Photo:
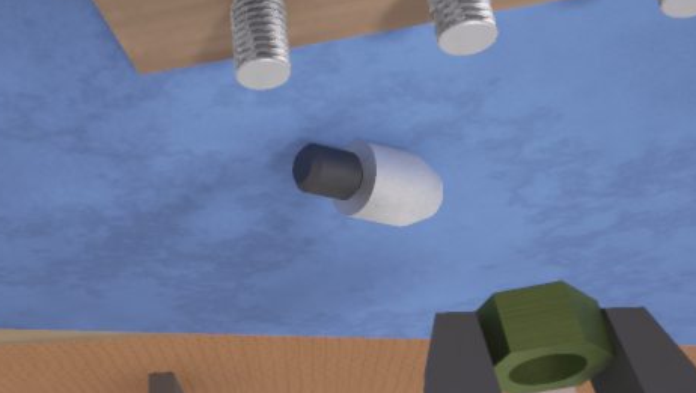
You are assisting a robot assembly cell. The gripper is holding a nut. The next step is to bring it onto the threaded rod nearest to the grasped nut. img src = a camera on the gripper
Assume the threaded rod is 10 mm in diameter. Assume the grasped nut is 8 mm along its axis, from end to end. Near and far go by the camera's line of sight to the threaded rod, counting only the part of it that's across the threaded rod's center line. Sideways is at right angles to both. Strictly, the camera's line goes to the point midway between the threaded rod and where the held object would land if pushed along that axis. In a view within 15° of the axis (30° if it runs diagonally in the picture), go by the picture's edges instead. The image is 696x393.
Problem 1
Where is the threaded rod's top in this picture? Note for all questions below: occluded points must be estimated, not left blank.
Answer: [467, 39]
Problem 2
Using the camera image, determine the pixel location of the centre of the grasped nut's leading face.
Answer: [528, 310]
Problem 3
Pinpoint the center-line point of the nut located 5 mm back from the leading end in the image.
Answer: [539, 344]
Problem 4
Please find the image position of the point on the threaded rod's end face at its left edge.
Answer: [438, 46]
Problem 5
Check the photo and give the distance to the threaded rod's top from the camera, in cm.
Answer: 15.6 cm
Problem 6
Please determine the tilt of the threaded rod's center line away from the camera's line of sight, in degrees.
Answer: 57°
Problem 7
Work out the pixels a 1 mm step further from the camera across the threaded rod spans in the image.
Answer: 3.3
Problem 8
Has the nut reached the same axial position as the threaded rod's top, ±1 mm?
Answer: no
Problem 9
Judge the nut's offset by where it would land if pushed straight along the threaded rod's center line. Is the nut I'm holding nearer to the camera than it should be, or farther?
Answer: It's farther than it should be.
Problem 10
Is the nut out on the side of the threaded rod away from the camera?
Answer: Yes
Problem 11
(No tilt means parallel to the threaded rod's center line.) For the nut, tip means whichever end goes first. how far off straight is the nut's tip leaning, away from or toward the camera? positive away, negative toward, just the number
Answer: +6°
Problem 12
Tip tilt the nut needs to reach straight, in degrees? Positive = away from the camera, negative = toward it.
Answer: -6°
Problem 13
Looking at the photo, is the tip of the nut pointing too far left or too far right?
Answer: It's pointing too far left.
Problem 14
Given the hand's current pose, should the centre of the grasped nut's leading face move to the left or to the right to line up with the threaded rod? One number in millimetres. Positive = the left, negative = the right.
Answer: -0.6
